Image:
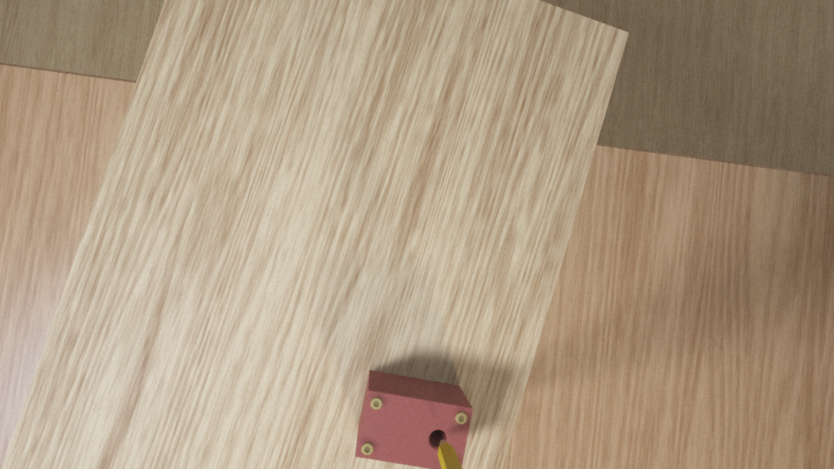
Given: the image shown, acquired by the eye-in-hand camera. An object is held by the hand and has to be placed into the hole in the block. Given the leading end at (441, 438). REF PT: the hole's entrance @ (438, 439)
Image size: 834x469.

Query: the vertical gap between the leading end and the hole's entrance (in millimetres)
5.0 mm
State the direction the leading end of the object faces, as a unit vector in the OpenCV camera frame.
[-0.09, 0.03, 1.00]
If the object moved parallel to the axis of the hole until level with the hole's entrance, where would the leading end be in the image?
(440, 434)
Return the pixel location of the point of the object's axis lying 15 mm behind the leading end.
(446, 452)
